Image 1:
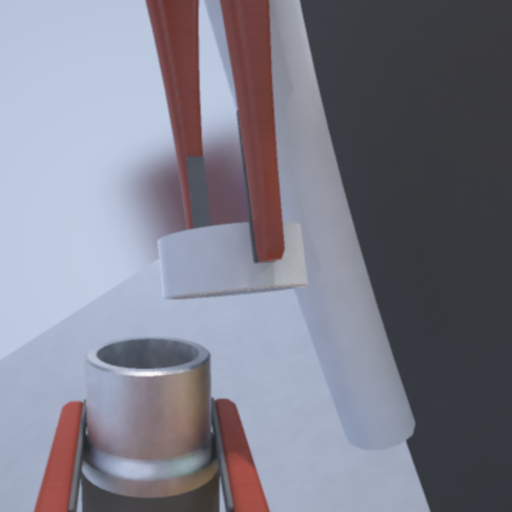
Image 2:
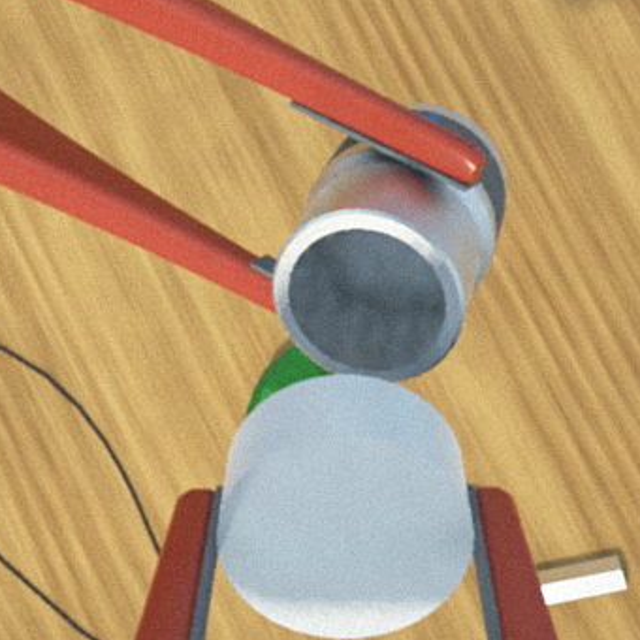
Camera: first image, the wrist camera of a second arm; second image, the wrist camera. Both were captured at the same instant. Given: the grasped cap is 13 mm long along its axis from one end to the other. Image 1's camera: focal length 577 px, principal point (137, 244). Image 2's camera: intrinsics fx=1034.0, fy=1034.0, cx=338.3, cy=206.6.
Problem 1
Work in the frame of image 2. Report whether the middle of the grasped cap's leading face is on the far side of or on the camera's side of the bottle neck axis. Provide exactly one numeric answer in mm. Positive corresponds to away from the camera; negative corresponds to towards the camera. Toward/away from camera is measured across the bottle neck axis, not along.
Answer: 19

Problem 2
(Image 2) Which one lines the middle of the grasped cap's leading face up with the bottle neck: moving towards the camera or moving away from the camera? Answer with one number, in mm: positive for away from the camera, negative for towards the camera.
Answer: -19

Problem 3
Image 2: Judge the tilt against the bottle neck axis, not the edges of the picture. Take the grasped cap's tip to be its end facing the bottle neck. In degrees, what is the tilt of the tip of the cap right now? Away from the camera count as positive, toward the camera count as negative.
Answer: +5°

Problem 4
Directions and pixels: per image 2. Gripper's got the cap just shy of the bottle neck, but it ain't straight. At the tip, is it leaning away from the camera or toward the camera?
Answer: Away

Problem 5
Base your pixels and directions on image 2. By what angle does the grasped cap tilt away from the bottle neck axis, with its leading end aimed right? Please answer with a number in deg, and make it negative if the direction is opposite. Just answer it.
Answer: -13

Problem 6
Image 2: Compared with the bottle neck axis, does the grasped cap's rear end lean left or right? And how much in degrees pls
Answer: right, 13°
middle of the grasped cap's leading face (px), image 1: (234, 293)
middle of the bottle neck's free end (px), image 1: (147, 352)
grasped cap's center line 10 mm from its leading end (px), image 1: (229, 247)
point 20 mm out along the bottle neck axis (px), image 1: (145, 258)
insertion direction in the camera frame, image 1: [0.02, 0.99, 0.11]
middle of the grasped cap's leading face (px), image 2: (344, 473)
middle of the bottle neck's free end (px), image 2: (365, 301)
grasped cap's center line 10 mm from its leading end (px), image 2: (345, 525)
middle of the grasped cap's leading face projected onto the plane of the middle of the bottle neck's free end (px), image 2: (364, 423)
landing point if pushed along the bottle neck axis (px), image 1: (234, 344)
